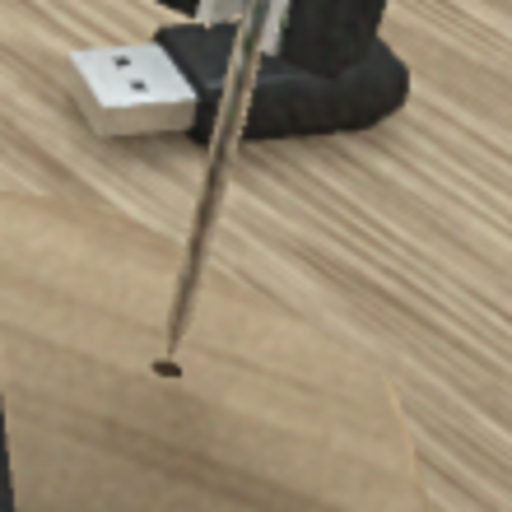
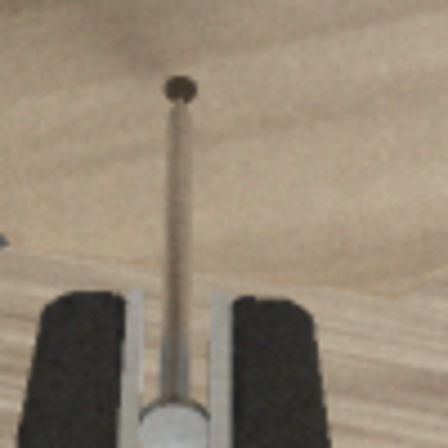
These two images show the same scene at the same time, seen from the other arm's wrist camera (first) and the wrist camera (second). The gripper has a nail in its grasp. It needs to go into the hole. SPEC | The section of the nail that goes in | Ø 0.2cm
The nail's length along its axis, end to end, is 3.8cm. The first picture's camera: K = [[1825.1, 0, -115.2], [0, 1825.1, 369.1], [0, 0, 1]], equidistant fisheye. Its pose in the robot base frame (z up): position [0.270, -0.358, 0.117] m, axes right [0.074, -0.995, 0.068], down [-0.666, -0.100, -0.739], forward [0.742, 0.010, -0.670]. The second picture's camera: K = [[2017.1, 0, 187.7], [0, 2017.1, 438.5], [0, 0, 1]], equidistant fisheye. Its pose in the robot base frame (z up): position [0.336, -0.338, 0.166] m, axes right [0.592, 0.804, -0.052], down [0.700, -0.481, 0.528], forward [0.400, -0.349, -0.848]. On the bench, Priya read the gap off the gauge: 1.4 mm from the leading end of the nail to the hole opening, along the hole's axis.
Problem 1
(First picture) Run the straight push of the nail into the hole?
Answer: Yes. It's lined up and straight, so push it straight in.
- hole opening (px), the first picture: [166, 368]
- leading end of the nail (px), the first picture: [169, 355]
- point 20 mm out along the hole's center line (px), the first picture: [226, 142]
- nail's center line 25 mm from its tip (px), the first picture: [244, 63]
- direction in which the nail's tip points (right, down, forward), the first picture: [-0.14, 0.83, 0.54]
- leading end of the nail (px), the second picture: [179, 97]
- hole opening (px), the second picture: [180, 89]
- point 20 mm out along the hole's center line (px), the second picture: [176, 241]
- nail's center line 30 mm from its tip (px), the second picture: [175, 345]
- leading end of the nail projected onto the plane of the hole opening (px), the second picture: [180, 87]
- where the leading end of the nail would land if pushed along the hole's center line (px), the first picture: [165, 369]
